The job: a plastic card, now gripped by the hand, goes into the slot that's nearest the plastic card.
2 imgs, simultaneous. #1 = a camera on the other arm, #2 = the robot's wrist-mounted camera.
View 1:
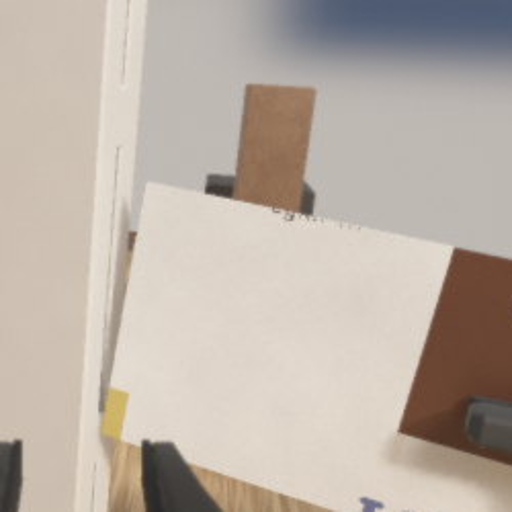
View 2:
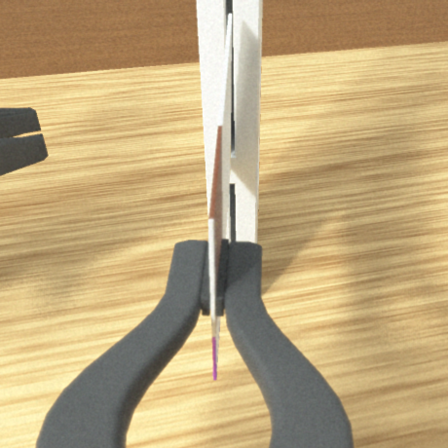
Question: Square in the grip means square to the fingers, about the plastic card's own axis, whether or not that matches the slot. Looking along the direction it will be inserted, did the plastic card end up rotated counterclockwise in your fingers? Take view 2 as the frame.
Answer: No
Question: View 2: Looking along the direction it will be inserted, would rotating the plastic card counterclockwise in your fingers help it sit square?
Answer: Yes
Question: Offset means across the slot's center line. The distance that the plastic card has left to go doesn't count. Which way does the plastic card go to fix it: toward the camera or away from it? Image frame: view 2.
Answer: Toward the camera, 5 mm.
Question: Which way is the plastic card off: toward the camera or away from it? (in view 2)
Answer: Away from the camera, 5 mm.
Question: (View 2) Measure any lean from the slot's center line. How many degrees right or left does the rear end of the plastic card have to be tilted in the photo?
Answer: 2° left.
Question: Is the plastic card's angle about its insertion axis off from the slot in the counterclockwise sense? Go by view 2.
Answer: No.
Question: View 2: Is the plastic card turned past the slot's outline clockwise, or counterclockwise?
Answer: clockwise
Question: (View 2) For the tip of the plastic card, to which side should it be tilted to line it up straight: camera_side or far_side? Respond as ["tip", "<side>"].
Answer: ["tip", "far_side"]
